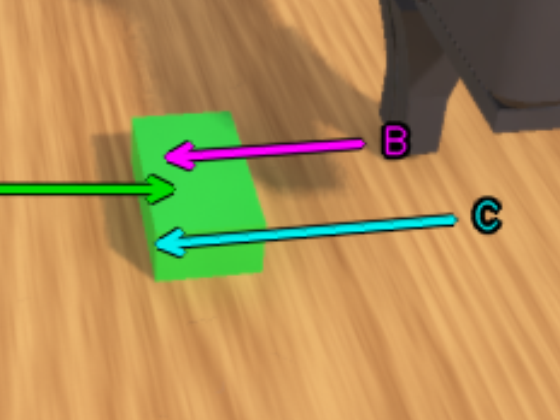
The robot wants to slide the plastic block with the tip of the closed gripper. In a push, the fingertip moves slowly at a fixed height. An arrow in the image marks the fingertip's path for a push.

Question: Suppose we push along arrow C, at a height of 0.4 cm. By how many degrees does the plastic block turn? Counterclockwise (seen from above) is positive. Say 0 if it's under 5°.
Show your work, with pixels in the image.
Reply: The push goes from [452, 219] to [160, 244].
In the image, it goes mostly left.
The center of mass is at [194, 192]. Projected to the push's height, it's at [194, 202].
The push's line passes below the center of mass.
Pushing left, below the center of mass, turns it clockwise.
Answer: -48
